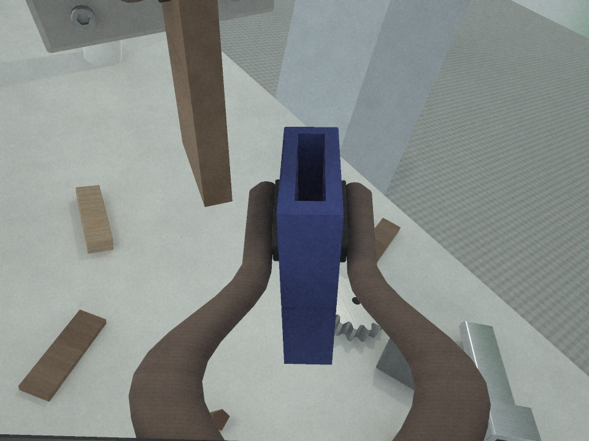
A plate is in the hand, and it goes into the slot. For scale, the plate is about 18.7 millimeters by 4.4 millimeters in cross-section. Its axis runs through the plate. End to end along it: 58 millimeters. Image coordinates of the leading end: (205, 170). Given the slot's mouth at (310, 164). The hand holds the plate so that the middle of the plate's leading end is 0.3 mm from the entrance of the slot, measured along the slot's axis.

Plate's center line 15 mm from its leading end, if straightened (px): (192, 90)

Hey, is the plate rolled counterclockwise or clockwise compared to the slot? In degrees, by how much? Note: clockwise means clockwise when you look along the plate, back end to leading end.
21.9° counterclockwise

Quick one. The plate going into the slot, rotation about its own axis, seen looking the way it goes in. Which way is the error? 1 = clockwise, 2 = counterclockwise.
2

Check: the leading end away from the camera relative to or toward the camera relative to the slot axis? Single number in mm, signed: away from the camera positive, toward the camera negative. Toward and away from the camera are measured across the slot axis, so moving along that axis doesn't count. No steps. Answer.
-0.1
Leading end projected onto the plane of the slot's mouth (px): (206, 172)

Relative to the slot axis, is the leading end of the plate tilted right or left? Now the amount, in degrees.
2.5° left

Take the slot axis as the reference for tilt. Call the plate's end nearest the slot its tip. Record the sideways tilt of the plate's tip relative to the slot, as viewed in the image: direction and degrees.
Left, 2.5°

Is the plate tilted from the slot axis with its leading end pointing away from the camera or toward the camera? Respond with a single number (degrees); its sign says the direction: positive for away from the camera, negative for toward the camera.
-0.3
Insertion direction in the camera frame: [0.01, 0.73, 0.69]
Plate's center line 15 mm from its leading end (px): (196, 90)
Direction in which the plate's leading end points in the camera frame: [-0.03, 0.73, 0.68]
